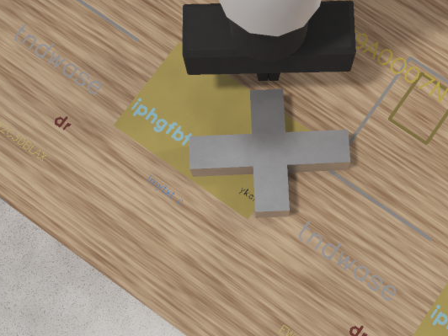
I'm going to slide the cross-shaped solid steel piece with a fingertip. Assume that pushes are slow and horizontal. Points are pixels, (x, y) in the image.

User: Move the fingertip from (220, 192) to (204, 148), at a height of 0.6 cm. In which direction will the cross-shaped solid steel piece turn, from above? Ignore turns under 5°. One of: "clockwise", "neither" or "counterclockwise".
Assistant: clockwise
